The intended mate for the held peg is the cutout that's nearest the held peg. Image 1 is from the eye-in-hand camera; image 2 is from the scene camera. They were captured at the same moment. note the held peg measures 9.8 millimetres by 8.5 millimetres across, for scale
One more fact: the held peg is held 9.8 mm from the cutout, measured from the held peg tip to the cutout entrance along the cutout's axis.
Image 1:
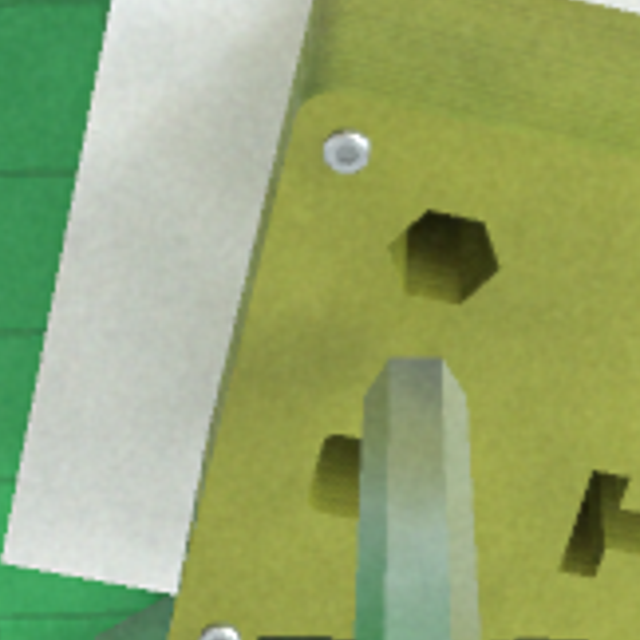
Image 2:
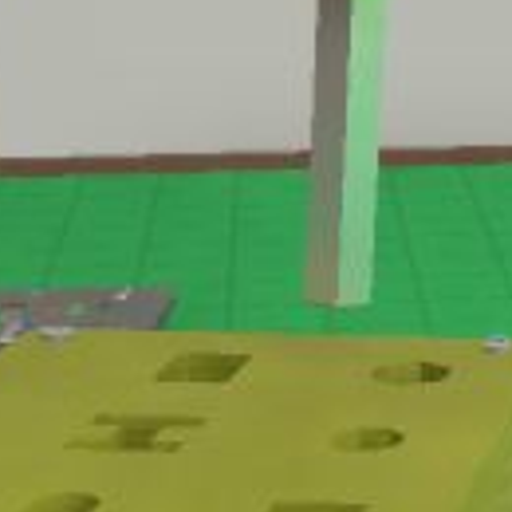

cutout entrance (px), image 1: x=444, y=258
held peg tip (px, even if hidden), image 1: x=415, y=394
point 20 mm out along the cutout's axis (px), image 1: x=442, y=374
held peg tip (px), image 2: x=337, y=299
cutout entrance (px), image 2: x=411, y=373
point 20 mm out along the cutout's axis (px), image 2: x=406, y=225
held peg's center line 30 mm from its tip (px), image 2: x=348, y=73
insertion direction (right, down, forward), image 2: [-0.02, 0.95, 0.30]
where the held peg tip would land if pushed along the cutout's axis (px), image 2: x=340, y=370
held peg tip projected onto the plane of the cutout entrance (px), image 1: x=417, y=337
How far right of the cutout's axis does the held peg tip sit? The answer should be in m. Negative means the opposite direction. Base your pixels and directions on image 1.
-0.0025
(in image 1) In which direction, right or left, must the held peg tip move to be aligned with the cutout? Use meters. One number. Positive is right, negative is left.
+0.0025
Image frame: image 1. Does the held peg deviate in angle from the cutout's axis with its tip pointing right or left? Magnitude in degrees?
left, 1°
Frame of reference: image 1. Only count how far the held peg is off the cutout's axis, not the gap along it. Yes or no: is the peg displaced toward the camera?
No
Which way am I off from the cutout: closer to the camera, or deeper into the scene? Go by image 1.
Deeper into the scene.
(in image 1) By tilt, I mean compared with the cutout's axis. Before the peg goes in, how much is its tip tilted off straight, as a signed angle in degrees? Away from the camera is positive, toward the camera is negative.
+5°
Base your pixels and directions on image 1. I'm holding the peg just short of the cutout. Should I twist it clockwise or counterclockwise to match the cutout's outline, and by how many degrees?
Clockwise, 13 degrees.
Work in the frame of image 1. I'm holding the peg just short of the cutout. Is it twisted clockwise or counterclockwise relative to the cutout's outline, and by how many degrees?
Counterclockwise, 13 degrees.
